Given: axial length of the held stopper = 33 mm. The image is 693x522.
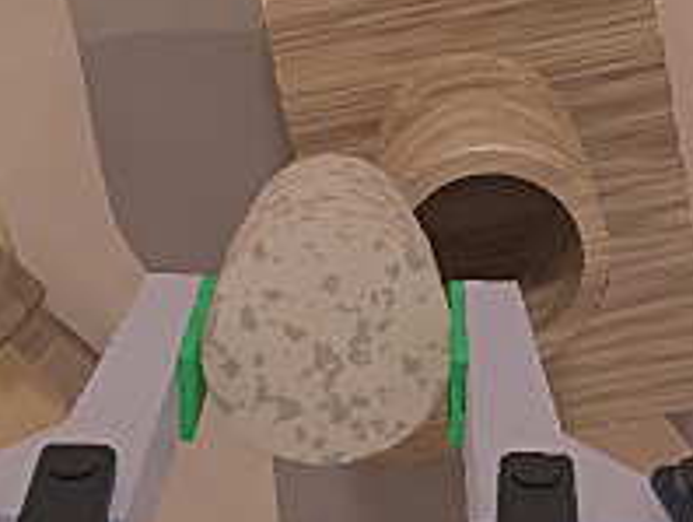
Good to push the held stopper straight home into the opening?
Not yet. Swing the held stopper's back end 3.1 degrees left and 4.7 degrees farther from the camera, pivoting on its leading end. Move the held stopper 22.2 mm right and 7.1 mm farther from the camera. Then push it straight in.

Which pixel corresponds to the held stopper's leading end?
(331, 234)

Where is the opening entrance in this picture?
(490, 261)

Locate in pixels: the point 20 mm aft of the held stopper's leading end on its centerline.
(329, 295)

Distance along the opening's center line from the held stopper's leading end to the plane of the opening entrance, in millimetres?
6.0 mm

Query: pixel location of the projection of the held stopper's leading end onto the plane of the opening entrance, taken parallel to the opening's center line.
(334, 215)

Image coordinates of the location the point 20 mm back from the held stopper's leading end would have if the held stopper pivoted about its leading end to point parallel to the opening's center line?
(320, 308)
